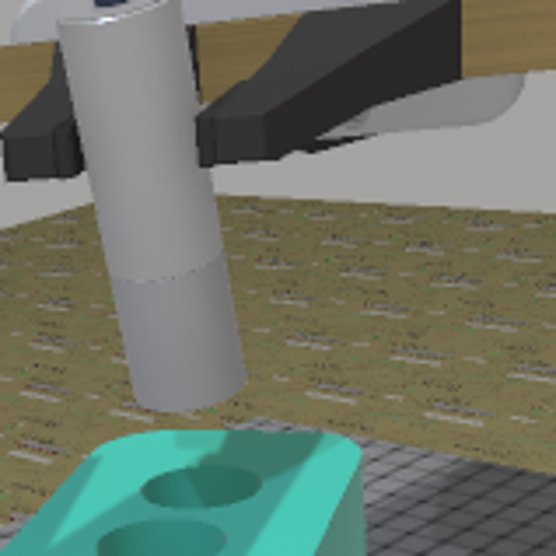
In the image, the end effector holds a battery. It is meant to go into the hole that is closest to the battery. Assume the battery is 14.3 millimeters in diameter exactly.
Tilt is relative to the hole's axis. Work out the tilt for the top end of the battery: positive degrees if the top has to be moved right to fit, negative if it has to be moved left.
+5°
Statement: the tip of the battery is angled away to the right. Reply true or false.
true
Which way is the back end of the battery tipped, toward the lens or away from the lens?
Toward the lens
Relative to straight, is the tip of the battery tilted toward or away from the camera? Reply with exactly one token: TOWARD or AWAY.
AWAY
